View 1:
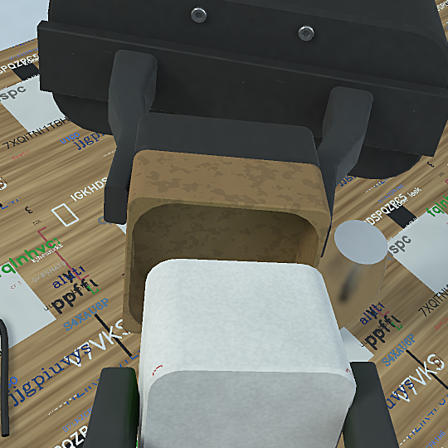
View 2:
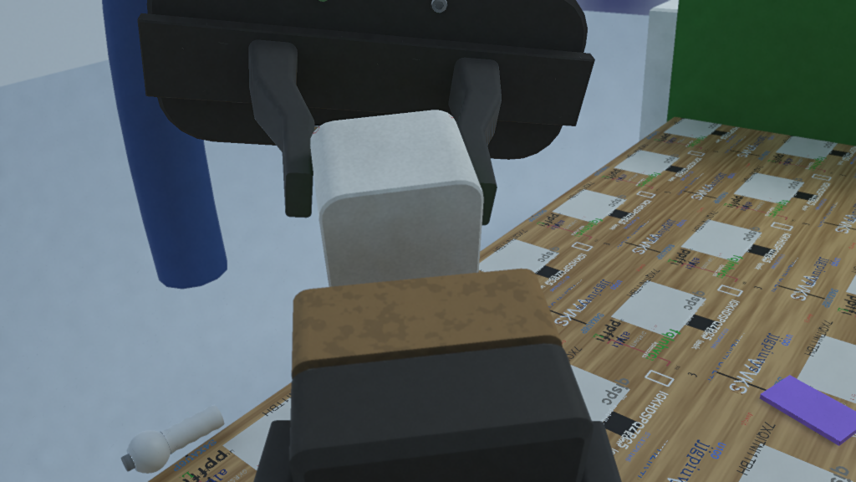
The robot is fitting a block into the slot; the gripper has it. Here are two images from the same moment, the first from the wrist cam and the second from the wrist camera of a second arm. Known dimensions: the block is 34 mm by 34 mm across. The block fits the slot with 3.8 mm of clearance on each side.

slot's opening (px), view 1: (220, 276)
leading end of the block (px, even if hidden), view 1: (228, 326)
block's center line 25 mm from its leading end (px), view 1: (242, 430)
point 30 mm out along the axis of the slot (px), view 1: (223, 383)
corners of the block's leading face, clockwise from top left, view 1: (150, 258), (325, 265), (294, 383), (140, 381)
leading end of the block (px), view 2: (404, 250)
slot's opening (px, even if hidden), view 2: (418, 360)
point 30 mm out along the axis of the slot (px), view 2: (402, 262)
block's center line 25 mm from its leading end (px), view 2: (387, 178)
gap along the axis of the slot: 23.1 mm
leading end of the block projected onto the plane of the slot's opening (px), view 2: (417, 327)
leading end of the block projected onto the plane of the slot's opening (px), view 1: (225, 247)

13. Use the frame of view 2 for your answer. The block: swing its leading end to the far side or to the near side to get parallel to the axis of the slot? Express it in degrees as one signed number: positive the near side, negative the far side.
5

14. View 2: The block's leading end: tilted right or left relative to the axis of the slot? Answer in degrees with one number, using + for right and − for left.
3

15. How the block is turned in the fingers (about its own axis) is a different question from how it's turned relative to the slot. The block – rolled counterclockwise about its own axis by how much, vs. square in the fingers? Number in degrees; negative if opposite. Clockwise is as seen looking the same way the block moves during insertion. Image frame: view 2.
-9

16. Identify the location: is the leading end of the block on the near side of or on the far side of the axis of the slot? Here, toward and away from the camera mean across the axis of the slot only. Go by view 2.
near side

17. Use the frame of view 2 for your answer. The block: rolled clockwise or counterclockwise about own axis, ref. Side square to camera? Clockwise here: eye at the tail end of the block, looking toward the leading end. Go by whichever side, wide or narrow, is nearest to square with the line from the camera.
counterclockwise
